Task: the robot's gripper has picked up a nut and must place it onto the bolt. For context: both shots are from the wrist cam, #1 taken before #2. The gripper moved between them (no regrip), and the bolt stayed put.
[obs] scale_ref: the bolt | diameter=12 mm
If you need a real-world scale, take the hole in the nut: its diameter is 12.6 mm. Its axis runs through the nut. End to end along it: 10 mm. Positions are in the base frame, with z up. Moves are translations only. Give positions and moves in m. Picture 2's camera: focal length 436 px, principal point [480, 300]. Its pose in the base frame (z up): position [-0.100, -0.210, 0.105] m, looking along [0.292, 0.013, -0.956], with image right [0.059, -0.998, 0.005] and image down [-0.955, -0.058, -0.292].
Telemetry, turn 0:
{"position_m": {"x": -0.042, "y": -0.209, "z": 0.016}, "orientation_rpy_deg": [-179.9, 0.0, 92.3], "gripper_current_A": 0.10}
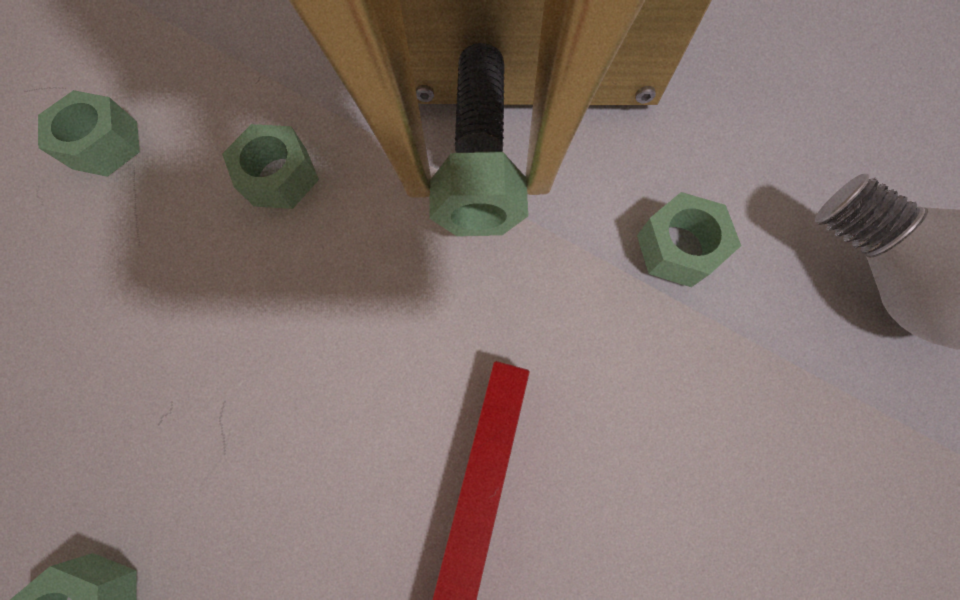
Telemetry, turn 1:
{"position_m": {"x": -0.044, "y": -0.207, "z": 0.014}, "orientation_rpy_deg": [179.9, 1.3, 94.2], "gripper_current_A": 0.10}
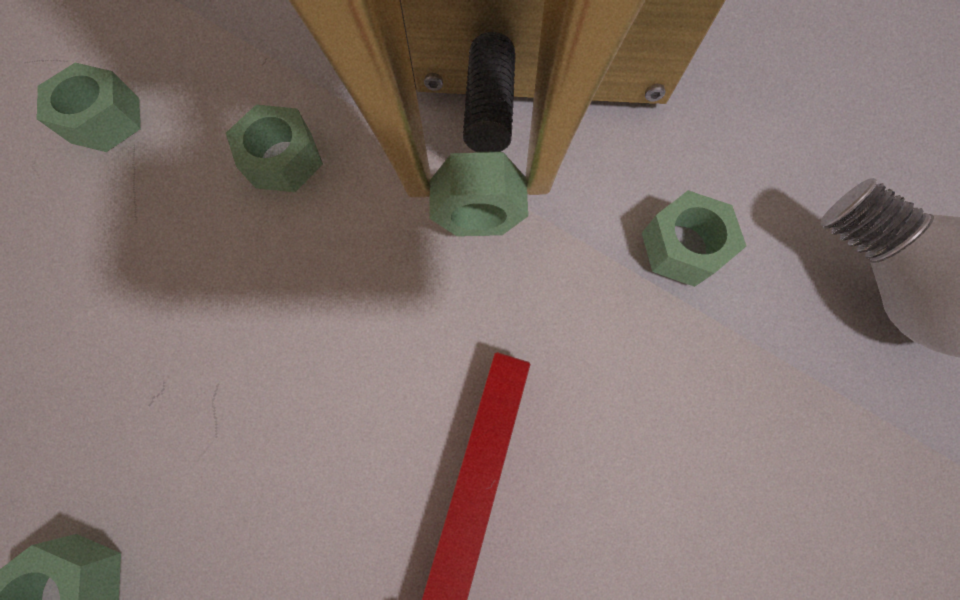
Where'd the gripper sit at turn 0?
{"x": -0.042, "y": -0.209, "z": 0.016}
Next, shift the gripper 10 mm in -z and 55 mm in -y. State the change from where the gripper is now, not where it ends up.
{"x": 0.000, "y": -0.055, "z": -0.010}
